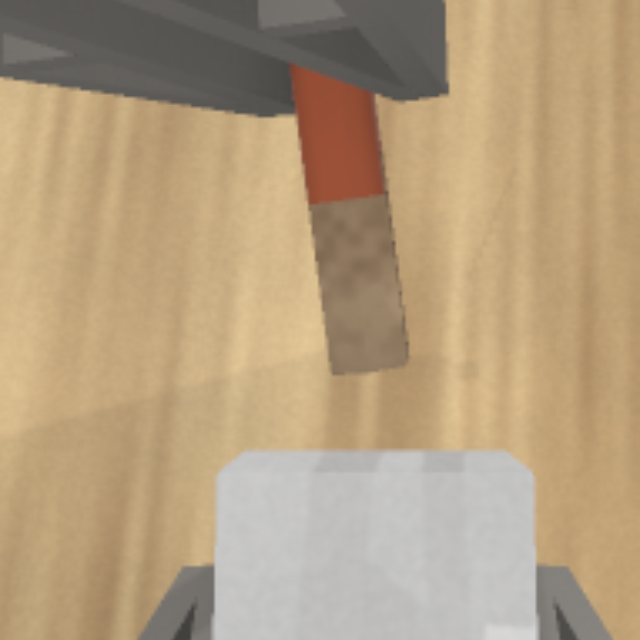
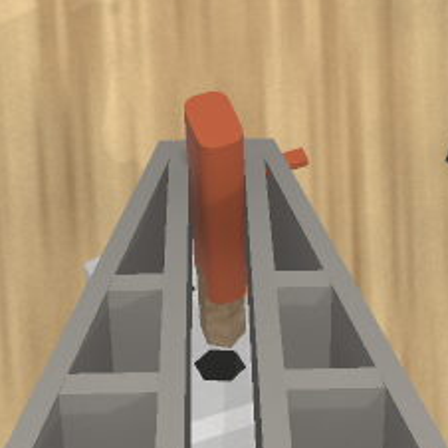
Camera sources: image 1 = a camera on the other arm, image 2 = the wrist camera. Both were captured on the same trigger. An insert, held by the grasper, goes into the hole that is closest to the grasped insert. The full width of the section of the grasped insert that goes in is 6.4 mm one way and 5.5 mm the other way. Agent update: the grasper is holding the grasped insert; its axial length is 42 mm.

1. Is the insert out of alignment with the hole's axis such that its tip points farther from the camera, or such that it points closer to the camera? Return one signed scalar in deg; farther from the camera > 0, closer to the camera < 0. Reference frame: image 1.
18

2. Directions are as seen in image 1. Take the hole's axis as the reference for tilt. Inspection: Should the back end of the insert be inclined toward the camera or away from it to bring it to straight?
The back end should be inclined 18° away from the camera.

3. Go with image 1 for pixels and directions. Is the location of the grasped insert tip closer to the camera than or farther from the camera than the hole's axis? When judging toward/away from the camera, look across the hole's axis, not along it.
Closer

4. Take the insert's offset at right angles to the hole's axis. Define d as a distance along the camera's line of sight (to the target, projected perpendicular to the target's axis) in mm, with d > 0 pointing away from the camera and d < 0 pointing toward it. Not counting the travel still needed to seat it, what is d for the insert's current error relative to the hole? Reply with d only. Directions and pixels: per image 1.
-1.6

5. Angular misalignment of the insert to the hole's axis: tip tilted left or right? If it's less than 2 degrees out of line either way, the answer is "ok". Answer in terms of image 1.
Right
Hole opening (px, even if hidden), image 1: (371, 470)
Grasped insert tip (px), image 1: (371, 367)
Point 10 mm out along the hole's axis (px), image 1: (371, 330)
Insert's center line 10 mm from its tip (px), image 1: (352, 227)
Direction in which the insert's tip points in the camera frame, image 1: [0.13, 0.99, 0.01]
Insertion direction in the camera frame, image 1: [0.00, 0.95, -0.30]
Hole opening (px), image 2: (219, 365)
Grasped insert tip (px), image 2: (222, 329)
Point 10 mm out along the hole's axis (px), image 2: (218, 304)
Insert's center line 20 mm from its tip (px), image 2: (218, 237)
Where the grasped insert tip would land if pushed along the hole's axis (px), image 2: (224, 372)
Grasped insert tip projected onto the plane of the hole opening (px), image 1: (371, 466)
